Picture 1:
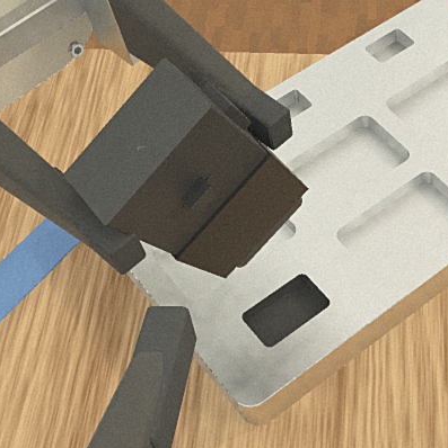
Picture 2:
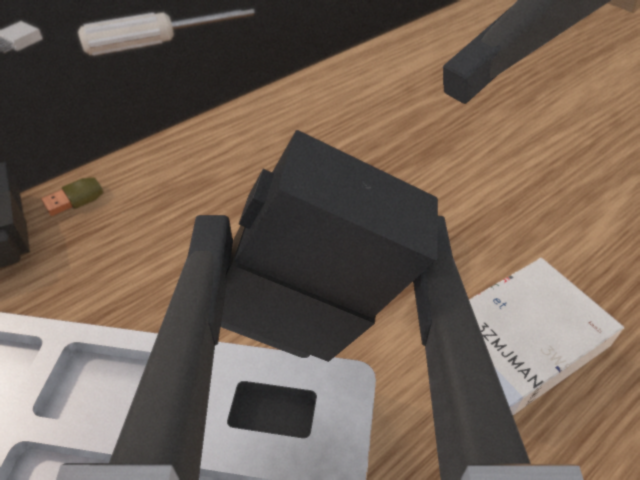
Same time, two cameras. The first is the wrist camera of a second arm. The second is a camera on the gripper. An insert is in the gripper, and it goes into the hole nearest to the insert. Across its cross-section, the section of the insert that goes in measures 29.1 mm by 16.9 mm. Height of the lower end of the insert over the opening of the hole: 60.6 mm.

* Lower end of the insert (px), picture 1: (257, 219)
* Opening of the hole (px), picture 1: (286, 309)
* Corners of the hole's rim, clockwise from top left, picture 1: (239, 315), (303, 271), (333, 303), (268, 350)
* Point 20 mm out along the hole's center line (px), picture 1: (280, 283)
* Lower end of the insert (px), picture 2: (266, 318)
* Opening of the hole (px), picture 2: (272, 408)
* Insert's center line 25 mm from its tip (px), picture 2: (301, 274)
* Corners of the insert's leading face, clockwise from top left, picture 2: (229, 278), (314, 313), (305, 359), (214, 324)
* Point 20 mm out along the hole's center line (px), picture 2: (269, 382)
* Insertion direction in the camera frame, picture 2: [0.00, 0.67, 0.74]
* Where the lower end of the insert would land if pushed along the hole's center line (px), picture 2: (278, 411)
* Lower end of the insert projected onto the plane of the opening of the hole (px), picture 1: (279, 311)
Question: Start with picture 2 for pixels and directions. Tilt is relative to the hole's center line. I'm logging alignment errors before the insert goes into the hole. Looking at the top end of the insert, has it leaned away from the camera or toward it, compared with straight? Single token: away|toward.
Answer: toward
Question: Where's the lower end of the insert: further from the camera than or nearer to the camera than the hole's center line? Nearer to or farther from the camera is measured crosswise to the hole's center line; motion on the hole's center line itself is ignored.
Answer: Nearer
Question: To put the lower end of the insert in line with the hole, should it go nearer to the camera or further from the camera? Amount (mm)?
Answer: Further, 1.7 mm
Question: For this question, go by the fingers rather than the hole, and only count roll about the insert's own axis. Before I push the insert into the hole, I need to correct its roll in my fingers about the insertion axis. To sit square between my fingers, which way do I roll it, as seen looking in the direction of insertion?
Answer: Counterclockwise
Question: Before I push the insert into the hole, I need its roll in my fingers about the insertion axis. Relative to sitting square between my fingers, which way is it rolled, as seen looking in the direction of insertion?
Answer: Clockwise
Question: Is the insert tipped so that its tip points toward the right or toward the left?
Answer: Its tip points toward the left.
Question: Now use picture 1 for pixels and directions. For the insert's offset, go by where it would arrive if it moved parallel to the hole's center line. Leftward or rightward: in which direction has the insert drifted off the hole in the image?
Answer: Leftward
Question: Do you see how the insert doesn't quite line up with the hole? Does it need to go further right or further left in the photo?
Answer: It needs to go further right.
